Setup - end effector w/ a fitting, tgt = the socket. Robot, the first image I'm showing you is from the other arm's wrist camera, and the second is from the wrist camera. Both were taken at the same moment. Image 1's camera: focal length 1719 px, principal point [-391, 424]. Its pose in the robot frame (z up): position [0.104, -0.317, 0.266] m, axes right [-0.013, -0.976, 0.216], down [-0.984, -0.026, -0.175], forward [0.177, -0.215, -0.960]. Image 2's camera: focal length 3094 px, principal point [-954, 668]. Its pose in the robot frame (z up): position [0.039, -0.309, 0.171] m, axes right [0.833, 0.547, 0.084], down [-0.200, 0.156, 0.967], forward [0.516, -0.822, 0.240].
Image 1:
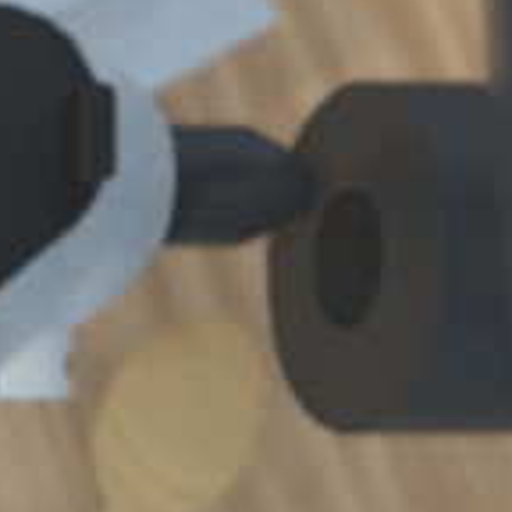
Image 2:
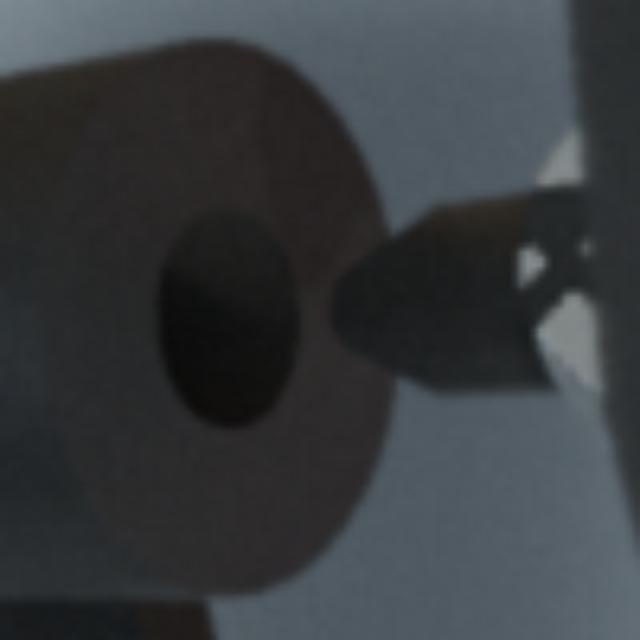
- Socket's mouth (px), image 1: [346, 259]
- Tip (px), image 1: [305, 187]
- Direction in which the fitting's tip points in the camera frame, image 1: [1.00, 0.00, 0.07]
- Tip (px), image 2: [357, 311]
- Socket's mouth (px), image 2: [229, 318]
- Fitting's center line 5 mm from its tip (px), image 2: [494, 298]
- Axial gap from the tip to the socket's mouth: 2.1 mm
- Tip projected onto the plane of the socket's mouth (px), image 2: [301, 316]
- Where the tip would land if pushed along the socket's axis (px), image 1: [344, 187]

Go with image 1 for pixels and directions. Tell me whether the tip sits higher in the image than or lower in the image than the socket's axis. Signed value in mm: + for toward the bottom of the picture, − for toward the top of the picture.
-3.8

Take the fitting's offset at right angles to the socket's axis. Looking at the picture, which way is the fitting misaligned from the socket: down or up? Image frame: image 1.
Up

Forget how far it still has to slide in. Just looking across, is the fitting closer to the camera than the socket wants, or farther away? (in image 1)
farther away

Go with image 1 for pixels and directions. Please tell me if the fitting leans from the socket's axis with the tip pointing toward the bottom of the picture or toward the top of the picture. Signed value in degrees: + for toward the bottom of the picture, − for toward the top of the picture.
0

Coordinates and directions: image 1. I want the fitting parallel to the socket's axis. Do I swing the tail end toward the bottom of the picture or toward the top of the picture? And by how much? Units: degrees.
0°
